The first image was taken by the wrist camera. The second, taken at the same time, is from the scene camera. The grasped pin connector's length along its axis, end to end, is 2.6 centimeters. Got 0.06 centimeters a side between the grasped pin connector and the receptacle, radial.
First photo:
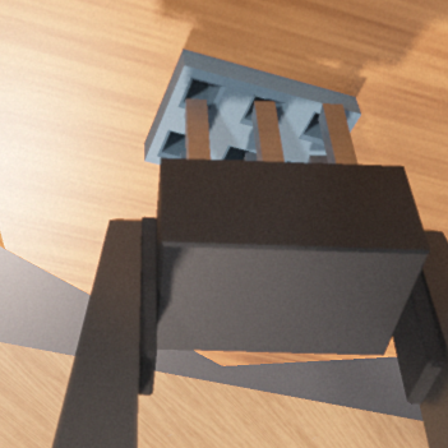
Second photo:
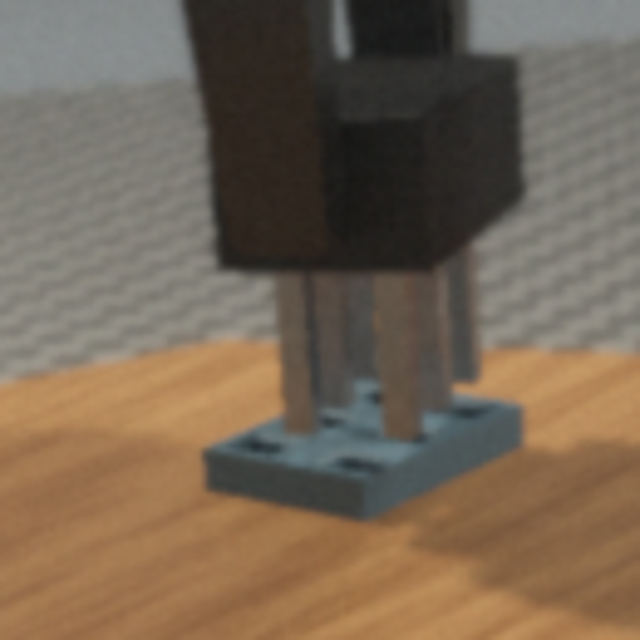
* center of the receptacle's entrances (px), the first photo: (250, 138)
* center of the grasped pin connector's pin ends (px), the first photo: (258, 135)
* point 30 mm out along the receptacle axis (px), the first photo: (282, 325)
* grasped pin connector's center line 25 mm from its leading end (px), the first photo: (280, 296)
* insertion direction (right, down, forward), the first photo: [-0.01, -0.69, 0.72]
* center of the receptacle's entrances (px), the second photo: (364, 425)
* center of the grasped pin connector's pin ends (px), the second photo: (385, 406)
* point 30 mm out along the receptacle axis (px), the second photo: (355, 59)
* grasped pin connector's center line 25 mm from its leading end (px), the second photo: (365, 98)
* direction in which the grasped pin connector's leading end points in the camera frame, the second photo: [0.11, 0.97, 0.23]
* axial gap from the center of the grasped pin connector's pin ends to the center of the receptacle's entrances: 2.0 mm
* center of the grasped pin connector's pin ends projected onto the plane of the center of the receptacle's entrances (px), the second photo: (386, 429)
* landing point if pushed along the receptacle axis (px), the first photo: (256, 125)
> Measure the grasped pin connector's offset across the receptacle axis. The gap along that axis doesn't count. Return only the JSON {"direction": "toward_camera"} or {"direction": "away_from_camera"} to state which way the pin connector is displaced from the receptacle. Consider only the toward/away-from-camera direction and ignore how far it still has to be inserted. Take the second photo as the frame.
{"direction": "toward_camera"}
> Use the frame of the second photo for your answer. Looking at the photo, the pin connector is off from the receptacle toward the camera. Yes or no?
Yes
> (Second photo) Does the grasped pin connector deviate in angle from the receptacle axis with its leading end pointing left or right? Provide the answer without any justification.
right
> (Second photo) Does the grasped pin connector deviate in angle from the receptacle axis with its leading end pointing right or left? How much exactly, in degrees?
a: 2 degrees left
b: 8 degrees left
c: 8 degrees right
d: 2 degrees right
d
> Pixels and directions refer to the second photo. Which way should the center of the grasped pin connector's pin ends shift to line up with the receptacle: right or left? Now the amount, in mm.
left, 1.7 mm
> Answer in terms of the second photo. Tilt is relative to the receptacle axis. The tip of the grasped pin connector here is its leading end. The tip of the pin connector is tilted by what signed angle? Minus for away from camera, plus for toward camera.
+2°
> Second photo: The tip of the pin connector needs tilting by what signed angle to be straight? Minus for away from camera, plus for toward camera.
-2°
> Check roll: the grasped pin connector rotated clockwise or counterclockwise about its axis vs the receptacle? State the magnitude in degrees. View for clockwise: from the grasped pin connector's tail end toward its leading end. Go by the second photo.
counterclockwise, 16 degrees
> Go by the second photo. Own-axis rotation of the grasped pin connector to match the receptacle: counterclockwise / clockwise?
clockwise
